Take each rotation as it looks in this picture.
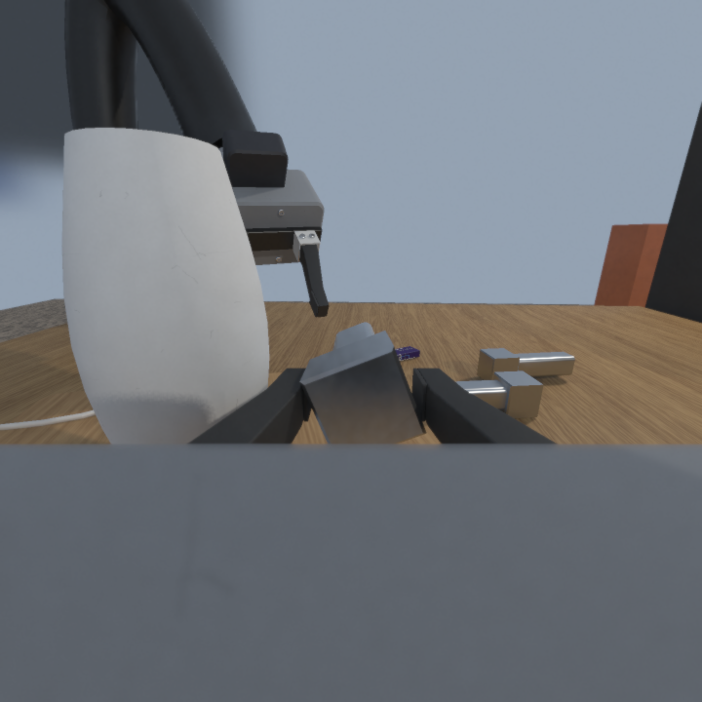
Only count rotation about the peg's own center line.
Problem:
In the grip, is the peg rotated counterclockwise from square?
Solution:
Yes
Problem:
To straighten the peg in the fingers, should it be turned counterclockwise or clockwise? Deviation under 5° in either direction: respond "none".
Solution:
Clockwise
